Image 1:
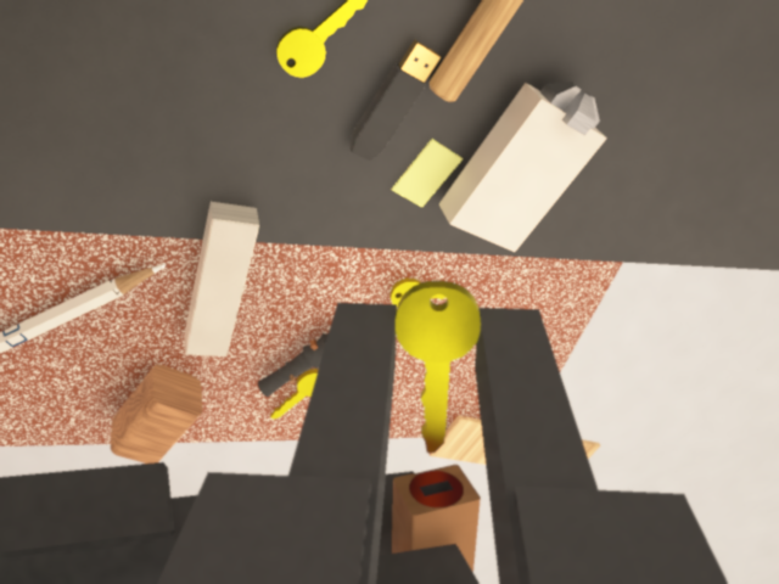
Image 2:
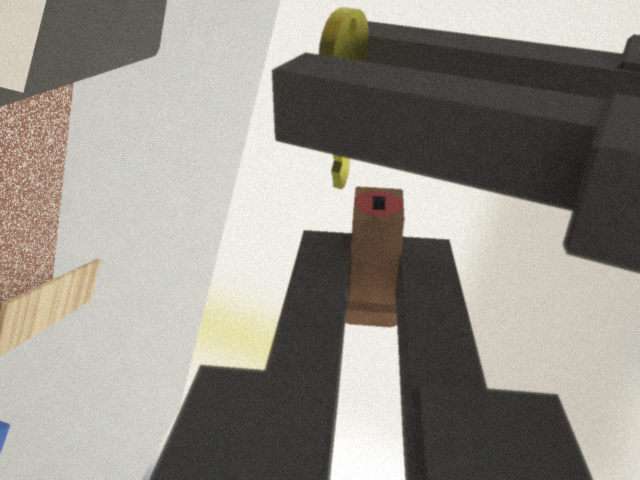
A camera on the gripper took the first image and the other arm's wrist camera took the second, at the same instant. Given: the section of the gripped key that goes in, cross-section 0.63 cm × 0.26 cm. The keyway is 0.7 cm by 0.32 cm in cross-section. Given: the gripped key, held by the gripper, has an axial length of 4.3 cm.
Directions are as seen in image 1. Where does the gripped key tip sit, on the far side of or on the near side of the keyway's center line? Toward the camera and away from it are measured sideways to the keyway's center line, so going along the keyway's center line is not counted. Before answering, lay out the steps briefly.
Image 1: tip at x=430, y=449, keyway at x=436, y=488
Image 2: tip at x=338, y=187, keyway at x=378, y=203
Let g be the gap along the axis, d the offset away from image 1's camera, and s the offset to the right in image 1
s ≈ -1.8 mm
In image 1 it looks 8.7 mm out along the axis: 0.75 g + 0.66 d + 0.01 s = 8.7
In image 2 it looks -10.4 mm across the axis (right is positive): -0.92 d + 0.4 s = -10.4
Solving: g = 2.4 mm, d = 10.5 mm
Answer: Far side
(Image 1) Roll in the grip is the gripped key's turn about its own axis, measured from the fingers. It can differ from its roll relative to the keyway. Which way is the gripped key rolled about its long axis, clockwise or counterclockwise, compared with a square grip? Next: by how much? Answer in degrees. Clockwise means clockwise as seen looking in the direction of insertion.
0 deg
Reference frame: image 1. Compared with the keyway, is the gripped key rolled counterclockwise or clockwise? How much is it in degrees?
23 deg clockwise
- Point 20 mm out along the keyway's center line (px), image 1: x=440, y=414
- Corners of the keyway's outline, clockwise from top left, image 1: x=419, y=487, x=447, y=480, x=453, y=489, x=424, y=496
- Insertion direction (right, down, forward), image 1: [-0.02, 0.90, 0.43]
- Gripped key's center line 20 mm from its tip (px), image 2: x=341, y=112
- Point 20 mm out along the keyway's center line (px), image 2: x=385, y=128
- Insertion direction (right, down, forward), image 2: [-0.01, 0.82, 0.57]
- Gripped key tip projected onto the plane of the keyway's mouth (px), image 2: x=338, y=195
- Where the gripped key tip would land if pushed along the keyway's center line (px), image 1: x=430, y=457
